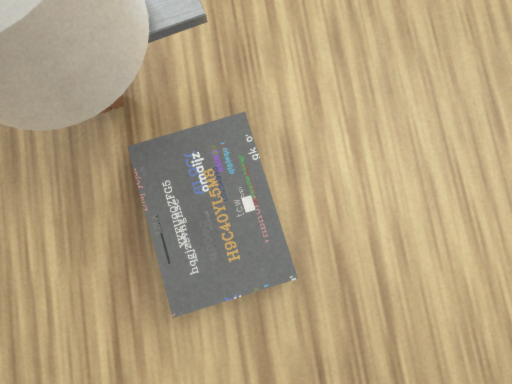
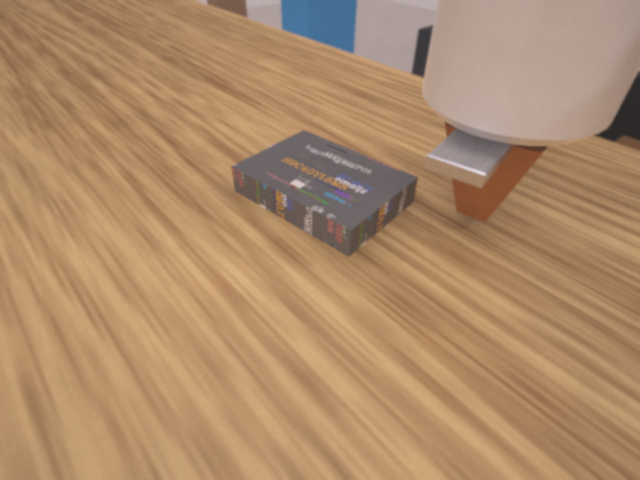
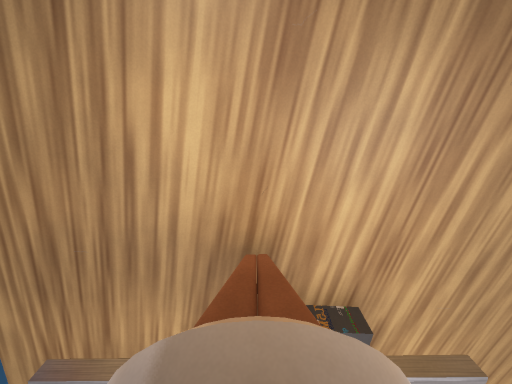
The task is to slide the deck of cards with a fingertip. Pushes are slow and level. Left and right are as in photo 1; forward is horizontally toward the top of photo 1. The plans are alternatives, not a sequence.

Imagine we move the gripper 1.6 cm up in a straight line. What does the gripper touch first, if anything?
Nothing

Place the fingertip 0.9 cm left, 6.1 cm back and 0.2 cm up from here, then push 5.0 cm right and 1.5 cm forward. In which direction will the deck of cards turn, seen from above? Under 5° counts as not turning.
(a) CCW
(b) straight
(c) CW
c

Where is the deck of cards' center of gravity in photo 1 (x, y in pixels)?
(212, 212)

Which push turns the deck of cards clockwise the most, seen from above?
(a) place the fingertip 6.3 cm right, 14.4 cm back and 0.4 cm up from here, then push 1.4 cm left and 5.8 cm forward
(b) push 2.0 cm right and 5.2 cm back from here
(a)

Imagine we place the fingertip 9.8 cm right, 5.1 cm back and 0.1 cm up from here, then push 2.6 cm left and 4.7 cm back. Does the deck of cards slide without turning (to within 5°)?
No.

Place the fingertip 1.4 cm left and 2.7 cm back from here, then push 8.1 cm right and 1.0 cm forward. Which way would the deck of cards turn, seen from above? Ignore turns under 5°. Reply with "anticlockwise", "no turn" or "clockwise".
clockwise

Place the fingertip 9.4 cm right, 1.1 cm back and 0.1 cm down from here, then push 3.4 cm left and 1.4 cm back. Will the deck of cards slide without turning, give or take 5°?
No.

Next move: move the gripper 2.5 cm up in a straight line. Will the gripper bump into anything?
No.

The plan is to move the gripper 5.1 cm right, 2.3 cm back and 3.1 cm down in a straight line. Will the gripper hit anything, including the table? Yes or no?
Yes

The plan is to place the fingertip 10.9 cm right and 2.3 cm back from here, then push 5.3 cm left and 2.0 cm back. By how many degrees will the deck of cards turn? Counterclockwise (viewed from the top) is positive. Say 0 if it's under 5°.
21

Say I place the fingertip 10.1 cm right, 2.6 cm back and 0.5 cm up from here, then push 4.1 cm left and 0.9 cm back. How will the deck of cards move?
It slides, and turns counterclockwise by about 20° (seen from above).

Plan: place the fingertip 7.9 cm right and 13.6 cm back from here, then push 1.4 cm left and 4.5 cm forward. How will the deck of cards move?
It slides along with almost no turn.

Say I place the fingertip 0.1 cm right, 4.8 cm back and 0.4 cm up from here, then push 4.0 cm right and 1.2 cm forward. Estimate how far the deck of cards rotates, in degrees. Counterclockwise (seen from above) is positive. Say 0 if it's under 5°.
-27

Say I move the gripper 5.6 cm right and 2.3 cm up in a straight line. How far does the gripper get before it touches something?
All the way
